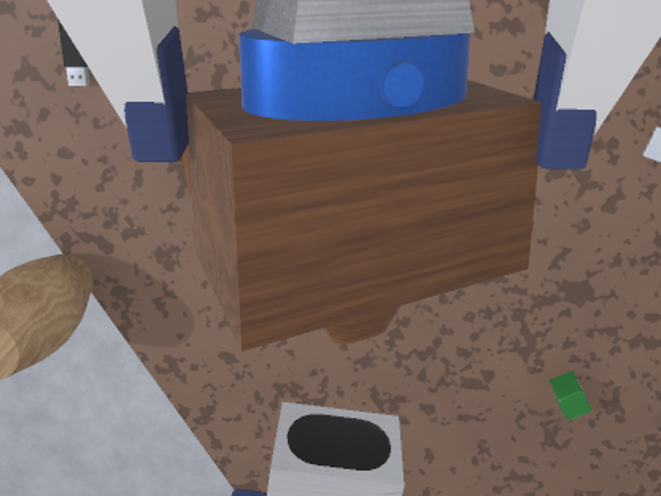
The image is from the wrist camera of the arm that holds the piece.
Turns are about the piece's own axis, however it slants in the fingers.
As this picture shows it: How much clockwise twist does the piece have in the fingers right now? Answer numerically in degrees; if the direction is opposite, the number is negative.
-26.9
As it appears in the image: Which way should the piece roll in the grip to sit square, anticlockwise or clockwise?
Clockwise
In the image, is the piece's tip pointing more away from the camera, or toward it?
Away
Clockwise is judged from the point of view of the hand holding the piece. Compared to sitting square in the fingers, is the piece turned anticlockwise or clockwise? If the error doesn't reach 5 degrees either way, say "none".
Anticlockwise
